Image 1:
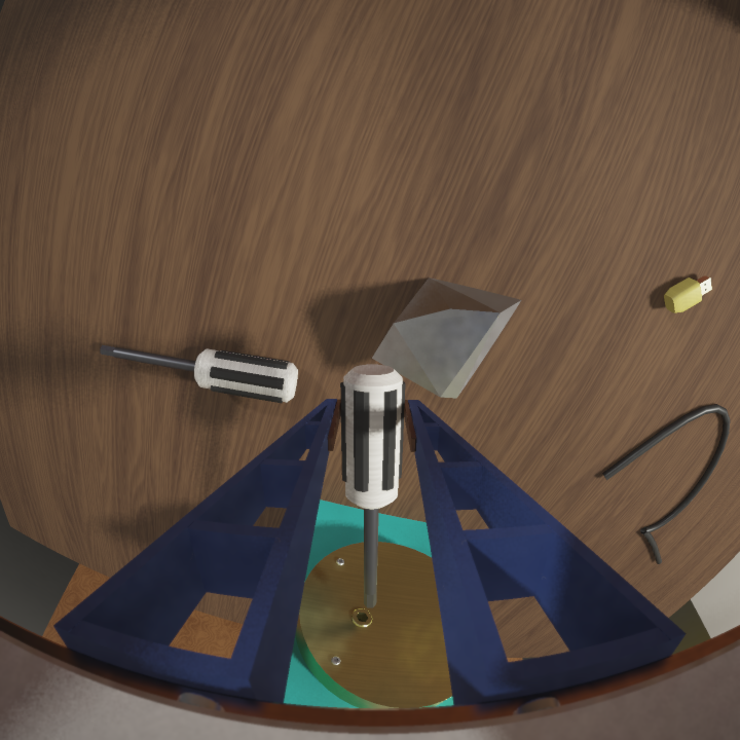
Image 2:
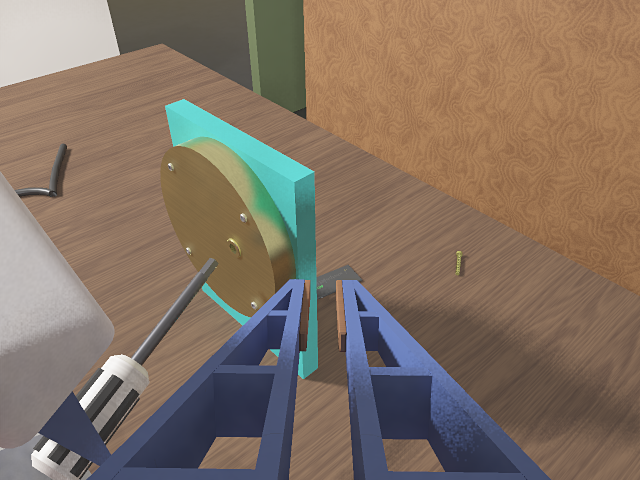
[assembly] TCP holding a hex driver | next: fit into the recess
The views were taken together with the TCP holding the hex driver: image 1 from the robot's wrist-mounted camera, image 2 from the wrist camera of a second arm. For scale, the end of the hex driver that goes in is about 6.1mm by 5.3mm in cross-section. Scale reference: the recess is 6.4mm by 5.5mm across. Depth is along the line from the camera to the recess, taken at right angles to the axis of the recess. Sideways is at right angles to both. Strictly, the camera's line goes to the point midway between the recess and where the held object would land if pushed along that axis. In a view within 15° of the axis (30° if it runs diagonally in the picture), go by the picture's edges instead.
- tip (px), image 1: (370, 604)
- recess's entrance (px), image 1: (362, 617)
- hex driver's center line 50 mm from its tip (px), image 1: (371, 524)
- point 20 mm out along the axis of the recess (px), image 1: (375, 598)
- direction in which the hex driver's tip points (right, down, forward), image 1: [-0.01, 0.97, 0.26]
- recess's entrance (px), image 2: (232, 248)
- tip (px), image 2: (214, 261)
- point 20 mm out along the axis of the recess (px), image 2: (200, 266)
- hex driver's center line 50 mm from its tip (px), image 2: (152, 340)
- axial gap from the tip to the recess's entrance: 12.1 mm
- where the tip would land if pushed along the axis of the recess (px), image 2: (233, 250)
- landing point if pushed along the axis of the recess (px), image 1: (362, 615)
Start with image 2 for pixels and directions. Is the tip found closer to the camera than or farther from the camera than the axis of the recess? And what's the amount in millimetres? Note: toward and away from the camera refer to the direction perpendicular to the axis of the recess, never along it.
farther, 0.8 mm
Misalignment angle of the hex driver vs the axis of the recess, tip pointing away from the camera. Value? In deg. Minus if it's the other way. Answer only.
4
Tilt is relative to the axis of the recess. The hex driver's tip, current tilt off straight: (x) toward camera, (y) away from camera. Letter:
y
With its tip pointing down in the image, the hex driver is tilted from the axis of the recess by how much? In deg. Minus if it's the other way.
-21
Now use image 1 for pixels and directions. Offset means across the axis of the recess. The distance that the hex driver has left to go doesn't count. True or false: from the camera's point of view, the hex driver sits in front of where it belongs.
False
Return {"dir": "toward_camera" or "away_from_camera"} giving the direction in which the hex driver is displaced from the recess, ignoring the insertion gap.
{"dir": "away_from_camera"}
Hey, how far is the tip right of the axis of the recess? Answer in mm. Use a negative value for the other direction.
-0.6
